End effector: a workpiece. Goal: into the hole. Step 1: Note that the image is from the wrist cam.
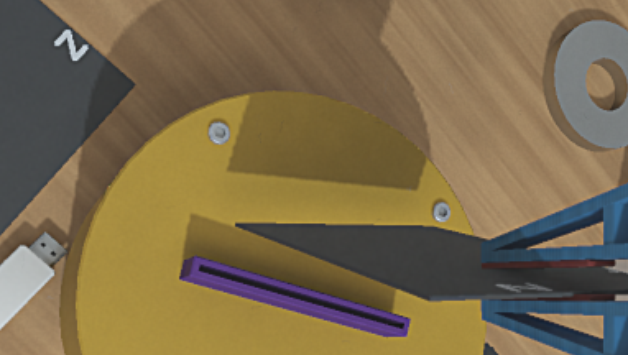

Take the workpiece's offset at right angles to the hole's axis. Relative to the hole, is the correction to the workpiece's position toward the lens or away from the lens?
Toward the lens

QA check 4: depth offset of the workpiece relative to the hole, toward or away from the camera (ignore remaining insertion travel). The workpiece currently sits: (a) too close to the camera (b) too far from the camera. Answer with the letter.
b

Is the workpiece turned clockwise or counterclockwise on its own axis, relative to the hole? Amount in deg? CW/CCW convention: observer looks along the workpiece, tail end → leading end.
16.5° counterclockwise

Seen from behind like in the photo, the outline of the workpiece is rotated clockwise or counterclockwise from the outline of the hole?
counterclockwise

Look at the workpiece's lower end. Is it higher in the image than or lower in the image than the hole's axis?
higher

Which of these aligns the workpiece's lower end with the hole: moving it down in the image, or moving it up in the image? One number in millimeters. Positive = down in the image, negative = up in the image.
+16

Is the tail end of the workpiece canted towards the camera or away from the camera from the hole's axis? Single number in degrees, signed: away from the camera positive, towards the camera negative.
+0.7
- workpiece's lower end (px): x=338, y=225
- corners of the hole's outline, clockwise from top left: x=202, y=264, x=402, y=322, x=401, y=328, x=200, y=271
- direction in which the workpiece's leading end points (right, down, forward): [-0.47, -0.21, 0.86]
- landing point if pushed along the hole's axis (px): x=335, y=226
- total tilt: 14.9°
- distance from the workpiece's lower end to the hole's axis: 20 mm
